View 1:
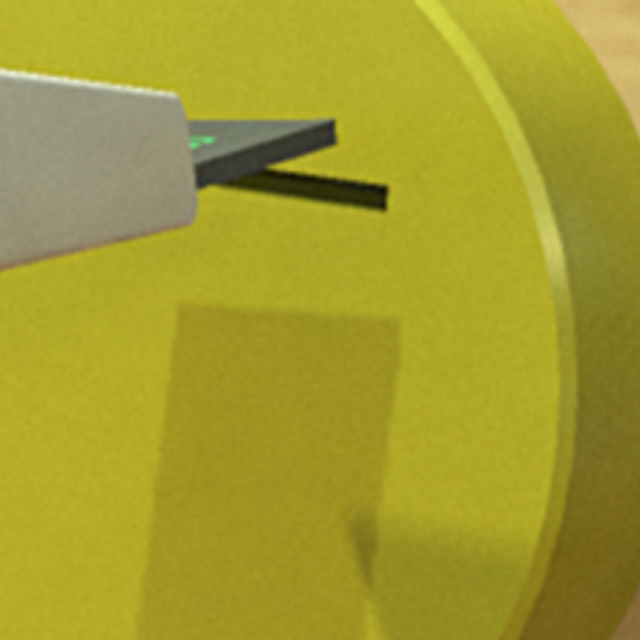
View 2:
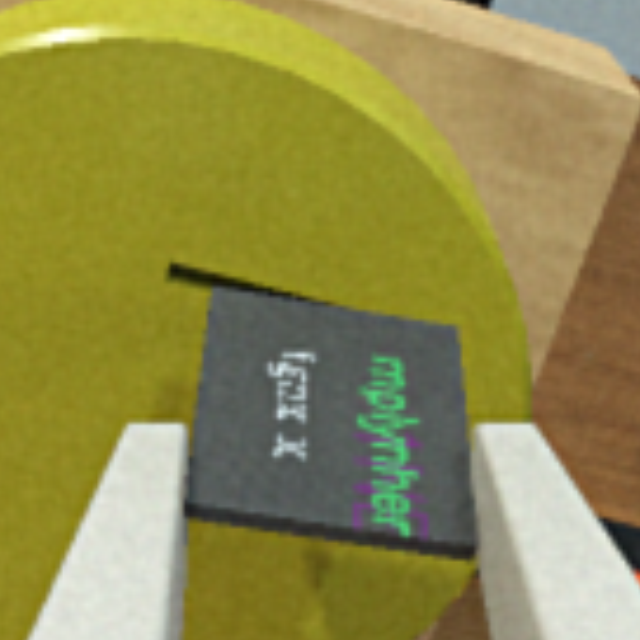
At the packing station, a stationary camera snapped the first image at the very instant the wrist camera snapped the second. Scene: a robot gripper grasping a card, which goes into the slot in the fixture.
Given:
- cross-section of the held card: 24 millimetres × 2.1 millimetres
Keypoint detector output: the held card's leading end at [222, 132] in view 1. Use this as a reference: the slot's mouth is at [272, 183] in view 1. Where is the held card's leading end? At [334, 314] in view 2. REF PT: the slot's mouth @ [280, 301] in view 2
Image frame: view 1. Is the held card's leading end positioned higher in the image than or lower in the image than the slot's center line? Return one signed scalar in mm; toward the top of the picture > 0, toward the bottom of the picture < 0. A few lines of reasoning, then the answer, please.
Leading end at [222, 132], slot at [272, 183]
Gap along the axis ≈ 12.3 mm
Pushed straight in, it lands at [311, 126]
Its miss has a component of 53.5 px toward the top of the picture
Scale that way ≈ 11.61 px/mm
Offset = 53.5 / 11.61 = 4.6 mm
Answer: 4.6

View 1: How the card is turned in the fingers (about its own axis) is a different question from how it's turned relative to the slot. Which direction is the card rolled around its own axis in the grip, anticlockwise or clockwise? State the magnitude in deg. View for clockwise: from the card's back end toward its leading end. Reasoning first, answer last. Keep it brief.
Across its leading end, its midline runs from [221, 119] to [223, 144]
Square in the fingers, that would run from [219, 120] to [225, 144]
So it's rolled about 9° clockwise
Answer: 9 deg clockwise

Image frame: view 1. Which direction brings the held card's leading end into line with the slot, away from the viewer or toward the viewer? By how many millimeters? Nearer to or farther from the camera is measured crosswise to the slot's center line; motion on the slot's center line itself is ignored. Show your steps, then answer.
View 1: leading end at [222, 132], slot at [272, 183]
View 2: leading end at [334, 314], slot at [280, 301]
Let g be the gap along the axis, d the offset away from view 1's camera, and s the offset downward in view 1
s ≈ -4.6 mm
In view 1 it looks 3.9 mm out along the axis: 0.61 g + 0.79 d + 0.01 s = 3.9
In view 2 it looks 5.1 mm across the axis (right is positive): -0.99 d - 0.15 s = 5.1
Solving: g = 12.2 mm, d = -4.5 mm
Answer: 4.5 mm away

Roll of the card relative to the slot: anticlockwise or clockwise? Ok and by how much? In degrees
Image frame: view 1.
7 deg anticlockwise
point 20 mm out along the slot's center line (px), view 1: [124, 194]
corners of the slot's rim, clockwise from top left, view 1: [165, 153], [389, 185], [386, 214], [163, 181]
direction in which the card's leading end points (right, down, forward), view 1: [0.73, -0.30, 0.62]
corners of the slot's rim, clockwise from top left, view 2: [170, 261], [396, 320], [388, 341], [164, 283]
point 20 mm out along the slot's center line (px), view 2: [284, 388]
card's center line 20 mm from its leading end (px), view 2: [332, 441]
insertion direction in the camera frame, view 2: [0.00, -0.49, 0.87]
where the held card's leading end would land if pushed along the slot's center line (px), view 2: [328, 265]

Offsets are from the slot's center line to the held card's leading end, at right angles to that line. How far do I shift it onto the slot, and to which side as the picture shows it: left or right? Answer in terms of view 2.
5.2 mm to the left

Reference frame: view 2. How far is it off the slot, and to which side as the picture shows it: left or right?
5.2 mm to the right
